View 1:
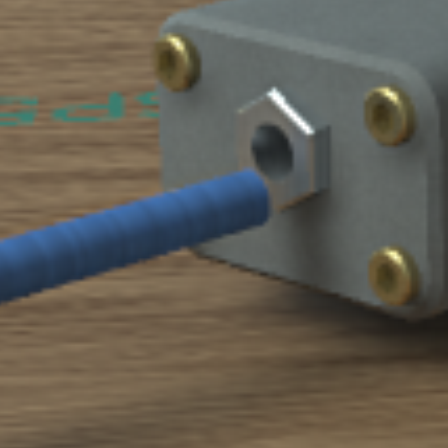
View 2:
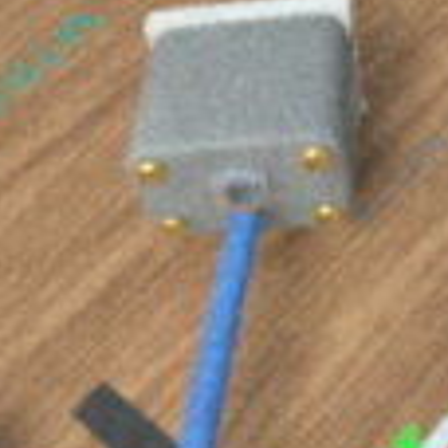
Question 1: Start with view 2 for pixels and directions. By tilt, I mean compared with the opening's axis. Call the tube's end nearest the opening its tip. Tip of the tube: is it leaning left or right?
Right.
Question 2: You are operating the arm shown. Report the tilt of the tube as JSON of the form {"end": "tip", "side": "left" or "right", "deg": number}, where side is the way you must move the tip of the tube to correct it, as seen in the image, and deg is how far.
{"end": "tip", "side": "left", "deg": 6}
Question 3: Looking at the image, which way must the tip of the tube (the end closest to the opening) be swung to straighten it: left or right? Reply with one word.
left
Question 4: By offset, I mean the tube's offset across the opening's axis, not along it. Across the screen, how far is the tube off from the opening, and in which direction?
2 mm to the right
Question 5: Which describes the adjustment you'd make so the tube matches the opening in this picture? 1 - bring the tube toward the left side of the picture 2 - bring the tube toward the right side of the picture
1
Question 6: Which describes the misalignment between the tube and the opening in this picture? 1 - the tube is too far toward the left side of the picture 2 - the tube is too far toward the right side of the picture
2
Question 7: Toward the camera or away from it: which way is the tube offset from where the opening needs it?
Away
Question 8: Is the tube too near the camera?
No
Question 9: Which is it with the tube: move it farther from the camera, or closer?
Move it closer to the camera, 4 mm.
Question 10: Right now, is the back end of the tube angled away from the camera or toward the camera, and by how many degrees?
Away from the camera, 4 degrees
